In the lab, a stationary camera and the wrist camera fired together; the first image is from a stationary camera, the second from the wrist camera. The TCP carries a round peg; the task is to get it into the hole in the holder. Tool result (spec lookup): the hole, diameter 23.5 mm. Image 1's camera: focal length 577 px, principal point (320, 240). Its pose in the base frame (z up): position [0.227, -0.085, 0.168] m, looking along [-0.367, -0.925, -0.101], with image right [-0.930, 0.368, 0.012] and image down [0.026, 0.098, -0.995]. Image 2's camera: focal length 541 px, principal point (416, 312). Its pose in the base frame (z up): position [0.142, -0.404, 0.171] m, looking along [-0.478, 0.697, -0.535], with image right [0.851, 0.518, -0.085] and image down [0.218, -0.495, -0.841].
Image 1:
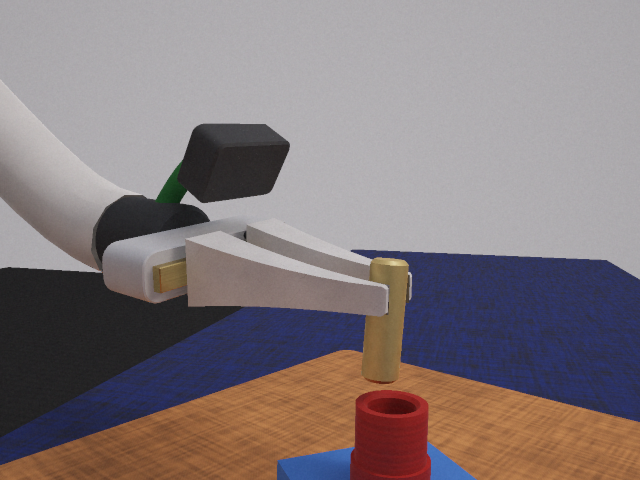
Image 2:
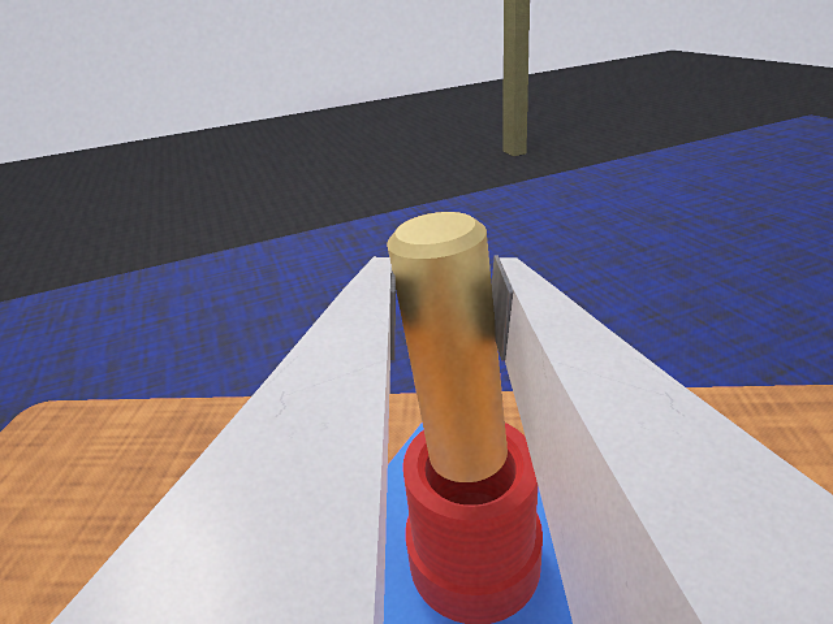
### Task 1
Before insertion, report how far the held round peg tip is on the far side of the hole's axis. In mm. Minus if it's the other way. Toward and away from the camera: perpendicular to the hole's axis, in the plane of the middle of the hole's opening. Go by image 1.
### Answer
4
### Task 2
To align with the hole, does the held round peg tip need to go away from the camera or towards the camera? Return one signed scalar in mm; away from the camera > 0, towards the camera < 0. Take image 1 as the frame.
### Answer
-4
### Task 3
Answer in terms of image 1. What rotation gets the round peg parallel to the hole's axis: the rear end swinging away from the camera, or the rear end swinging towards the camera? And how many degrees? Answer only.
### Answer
towards, 3 degrees
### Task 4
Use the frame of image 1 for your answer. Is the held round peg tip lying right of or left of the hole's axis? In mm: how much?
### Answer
left, 6 mm
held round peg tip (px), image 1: (379, 379)
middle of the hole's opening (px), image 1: (391, 403)
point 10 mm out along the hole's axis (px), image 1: (392, 382)
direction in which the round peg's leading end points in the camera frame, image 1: [-0.08, 0.99, 0.06]
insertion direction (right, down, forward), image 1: [-0.01, 0.99, 0.10]
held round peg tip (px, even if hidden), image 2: (468, 457)
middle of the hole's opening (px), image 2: (469, 462)
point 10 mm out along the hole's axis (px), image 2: (468, 434)
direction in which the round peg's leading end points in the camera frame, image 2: [0.15, 0.85, 0.50]
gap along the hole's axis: 10 mm
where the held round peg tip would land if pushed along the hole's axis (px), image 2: (470, 485)
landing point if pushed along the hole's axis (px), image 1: (379, 399)
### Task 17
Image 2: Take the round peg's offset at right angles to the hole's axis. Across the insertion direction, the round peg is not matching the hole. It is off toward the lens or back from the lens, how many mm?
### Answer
Toward the lens, 7 mm.
